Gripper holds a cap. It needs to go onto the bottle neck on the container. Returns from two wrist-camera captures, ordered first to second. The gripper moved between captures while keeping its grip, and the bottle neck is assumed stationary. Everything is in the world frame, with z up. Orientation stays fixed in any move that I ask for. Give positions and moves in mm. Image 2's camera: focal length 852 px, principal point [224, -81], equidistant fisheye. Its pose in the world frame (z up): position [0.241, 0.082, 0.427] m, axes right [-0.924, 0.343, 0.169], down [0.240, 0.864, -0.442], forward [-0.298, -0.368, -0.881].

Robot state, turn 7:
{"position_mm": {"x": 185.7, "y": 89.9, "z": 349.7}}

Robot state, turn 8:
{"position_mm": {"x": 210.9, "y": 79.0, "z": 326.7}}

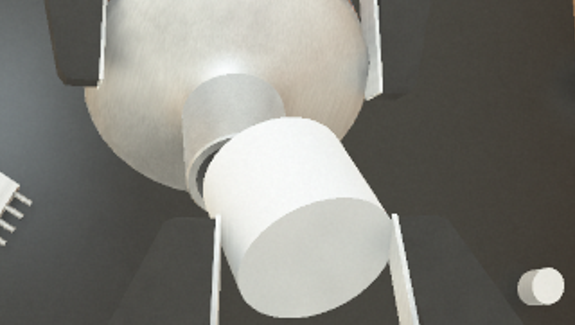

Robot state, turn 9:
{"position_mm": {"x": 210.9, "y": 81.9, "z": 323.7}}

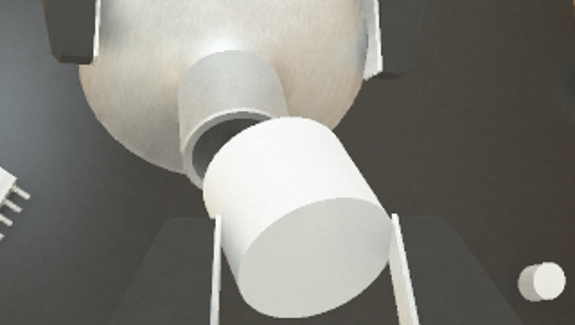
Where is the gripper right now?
{"x": 210.9, "y": 81.9, "z": 323.7}

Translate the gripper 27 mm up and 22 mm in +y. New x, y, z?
{"x": 210.9, "y": 103.9, "z": 350.7}

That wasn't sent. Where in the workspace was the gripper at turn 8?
{"x": 210.9, "y": 79.0, "z": 326.7}
